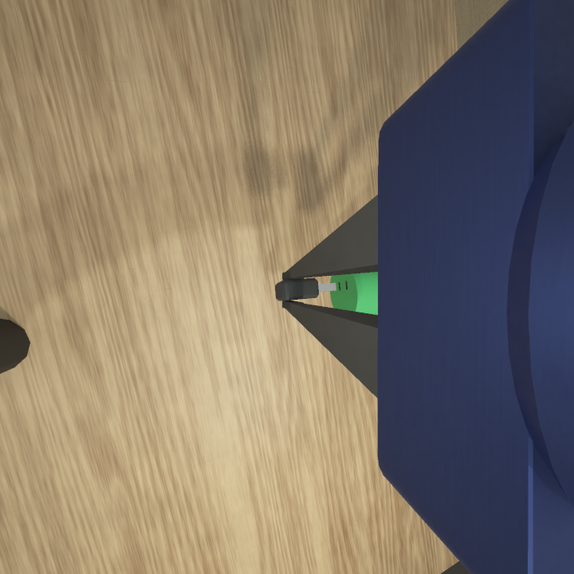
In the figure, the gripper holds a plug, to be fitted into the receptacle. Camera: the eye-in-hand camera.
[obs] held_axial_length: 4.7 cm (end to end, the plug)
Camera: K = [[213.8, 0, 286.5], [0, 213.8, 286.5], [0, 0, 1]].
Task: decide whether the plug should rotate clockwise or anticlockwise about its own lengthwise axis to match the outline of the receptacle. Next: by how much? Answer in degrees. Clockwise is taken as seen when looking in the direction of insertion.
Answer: Unclear from this view: somewhere between 10 degrees clockwise and 19 degrees anticlockwise. A closer look or another angle would help.

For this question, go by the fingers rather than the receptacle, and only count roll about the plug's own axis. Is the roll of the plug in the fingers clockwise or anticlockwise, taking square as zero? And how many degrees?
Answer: Unclear from this view: somewhere between 6 degrees clockwise and 22 degrees anticlockwise. I'd look again from closer, or from another side.
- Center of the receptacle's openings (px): x=342, y=285
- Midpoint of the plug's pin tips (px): x=332, y=287
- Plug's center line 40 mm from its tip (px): x=286, y=290
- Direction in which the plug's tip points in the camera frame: [0.97, -0.07, 0.23]
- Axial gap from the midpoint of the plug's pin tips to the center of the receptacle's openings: 9.6 mm
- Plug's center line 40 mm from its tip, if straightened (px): x=286, y=290
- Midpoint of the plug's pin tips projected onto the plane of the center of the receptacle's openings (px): x=342, y=286
